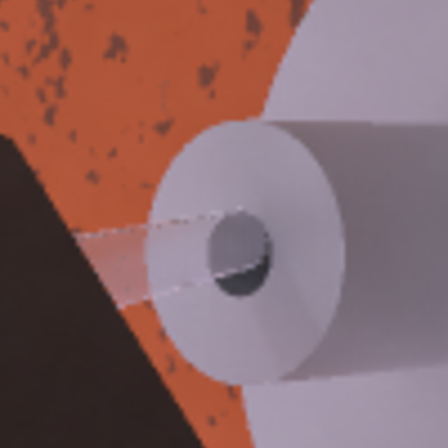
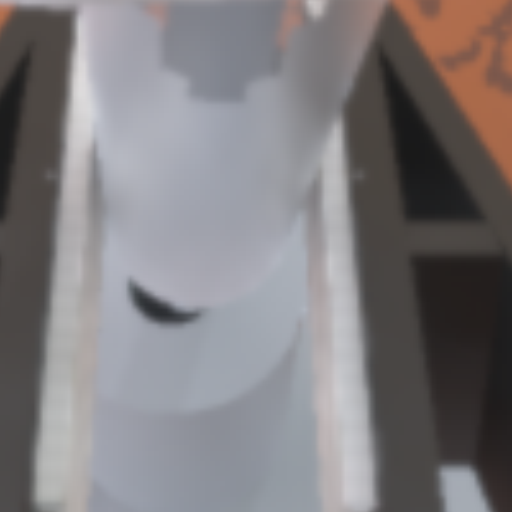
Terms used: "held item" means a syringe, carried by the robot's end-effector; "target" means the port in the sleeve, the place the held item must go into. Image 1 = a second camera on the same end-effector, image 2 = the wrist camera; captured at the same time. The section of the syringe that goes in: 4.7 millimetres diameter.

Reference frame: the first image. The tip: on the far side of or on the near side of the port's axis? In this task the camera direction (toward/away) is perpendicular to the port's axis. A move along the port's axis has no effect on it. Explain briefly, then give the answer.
The first image: tip at (241, 239), port at (238, 253)
The second image: tip at (190, 281), port at (171, 284)
Let g be the gap along the axis, d the offset away from the first image's camera, and s the offset downward in the first image
s ≈ -0.9 mm
In the first image it looks -0.2 mm out along the axis: 0.69 g + 0.73 d = -0.2
In the second image it looks 1.2 mm across the axis (right is positive): -0.63 d - 0.78 s = 1.2
Solving: g = 0.5 mm, d = -0.8 mm
=> Near side
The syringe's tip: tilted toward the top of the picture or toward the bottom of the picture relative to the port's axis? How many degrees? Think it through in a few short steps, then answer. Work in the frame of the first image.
Tip at (241, 239)
10 mm back along its center line: (144, 261)
If it were straight, that would be at (122, 243)
The difference has a component of 18.7 px toward the bottom of the picture
At about 17.08 px/mm, that's 18.7 / 17.08 = 1.1 mm
Its tail end leans asin(1.1 / 10) = 6° that way, so its tip points toward the top of the picture
=> Up, 6°
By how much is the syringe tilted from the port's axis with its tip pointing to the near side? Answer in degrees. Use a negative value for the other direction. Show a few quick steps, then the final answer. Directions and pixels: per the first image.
Tip at (241, 239)
10 mm back along its center line: (144, 261)
If it were straight, that would be at (122, 243)
The difference has a component of 19.2 px to the near side
At about 11.78 px/mm, that's 19.2 / 11.78 = 1.6 mm
Its tail end leans asin(1.6 / 10) = 9° that way, so its tip points to the far side
=> -9
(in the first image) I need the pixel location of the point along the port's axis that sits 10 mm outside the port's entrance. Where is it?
(120, 258)
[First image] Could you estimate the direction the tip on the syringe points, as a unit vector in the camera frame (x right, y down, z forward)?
[0.72, -0.18, 0.67]
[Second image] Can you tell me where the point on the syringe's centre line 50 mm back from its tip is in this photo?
(218, 64)
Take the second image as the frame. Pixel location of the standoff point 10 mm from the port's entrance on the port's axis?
(168, 225)
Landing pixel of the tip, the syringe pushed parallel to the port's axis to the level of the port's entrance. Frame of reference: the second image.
(190, 284)
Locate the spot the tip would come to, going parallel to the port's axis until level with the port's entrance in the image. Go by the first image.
(247, 239)
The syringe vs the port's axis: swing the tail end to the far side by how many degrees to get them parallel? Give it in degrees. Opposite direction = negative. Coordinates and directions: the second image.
+11
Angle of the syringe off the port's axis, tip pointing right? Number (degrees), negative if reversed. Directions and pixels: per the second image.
-1
